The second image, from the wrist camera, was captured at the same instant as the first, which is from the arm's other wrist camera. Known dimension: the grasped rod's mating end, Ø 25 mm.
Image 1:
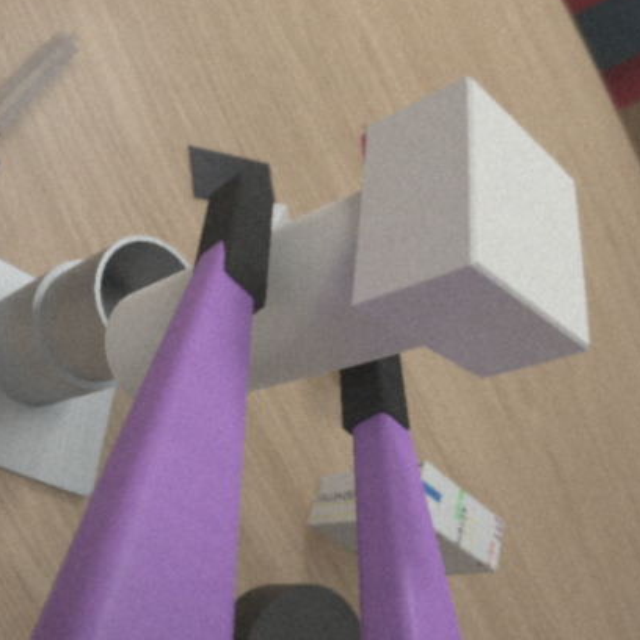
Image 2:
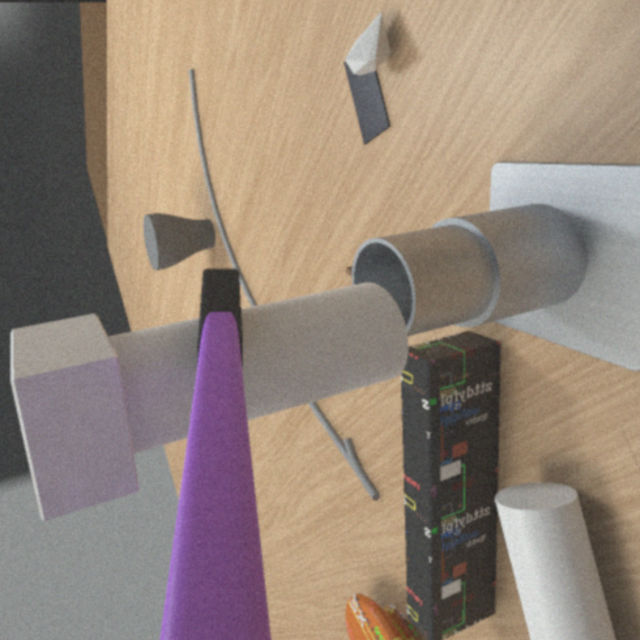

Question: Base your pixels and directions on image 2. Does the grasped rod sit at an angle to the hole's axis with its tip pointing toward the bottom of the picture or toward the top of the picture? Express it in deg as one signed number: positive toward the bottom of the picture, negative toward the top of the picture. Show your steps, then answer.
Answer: Tip at [376, 330]
50 mm back along its center line: [187, 377]
If it were straight, that would be at [187, 377]
The difference has a component of 0.0 px toward the top of the picture
At about 4.55 px/mm, that's 0.0 / 4.55 = 0.0 mm
Its tail end leans asin(0.0 / 50) = 0° that way
=> 0

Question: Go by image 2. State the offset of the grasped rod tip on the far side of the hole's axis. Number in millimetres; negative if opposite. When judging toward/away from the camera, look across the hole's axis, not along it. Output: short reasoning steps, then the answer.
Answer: Image 2: tip at [376, 330], hole at [380, 289]
Image 1: tip at [158, 349], hole at [151, 298]
Let g be the gap along the axis, d the offset away from image 2's camera, and s the offset downward in image 2
s ≈ 10.6 mm
In image 2 it looks 3.5 mm out along the axis: 0.83 g + 0.56 d - 0.02 s = 3.5
In image 1 it looks 10.0 mm across the axis (down is positive): -0.94 d - 0.35 s = 10.0
Solving: g = 14.3 mm, d = -14.6 mm
=> -14.6

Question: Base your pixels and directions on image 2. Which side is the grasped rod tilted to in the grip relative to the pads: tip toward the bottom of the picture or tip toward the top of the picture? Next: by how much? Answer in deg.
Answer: 0°
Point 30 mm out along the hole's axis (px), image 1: [236, 261]
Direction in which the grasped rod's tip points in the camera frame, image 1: [-0.73, 0.35, 0.59]
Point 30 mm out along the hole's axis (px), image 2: [288, 309]
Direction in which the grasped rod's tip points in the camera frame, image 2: [0.92, -0.18, 0.34]
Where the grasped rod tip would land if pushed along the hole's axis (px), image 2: [422, 319]
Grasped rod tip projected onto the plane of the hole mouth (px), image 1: [120, 362]
